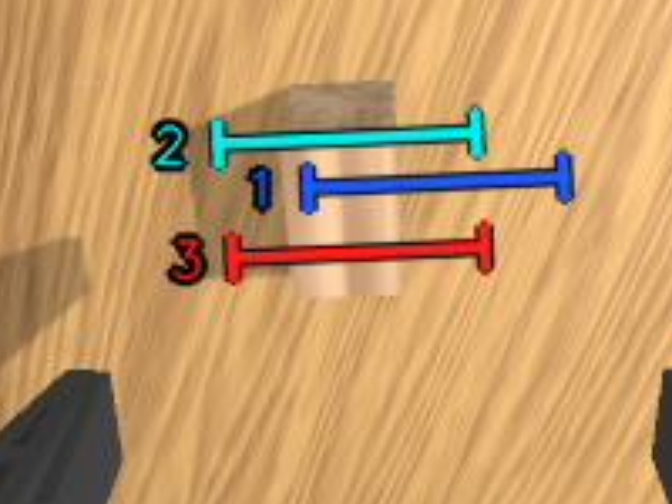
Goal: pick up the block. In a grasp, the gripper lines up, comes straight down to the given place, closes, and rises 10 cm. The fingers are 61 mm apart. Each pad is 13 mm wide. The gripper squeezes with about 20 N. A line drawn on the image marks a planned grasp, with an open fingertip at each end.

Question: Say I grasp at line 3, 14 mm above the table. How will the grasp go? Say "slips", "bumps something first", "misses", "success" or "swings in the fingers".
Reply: success
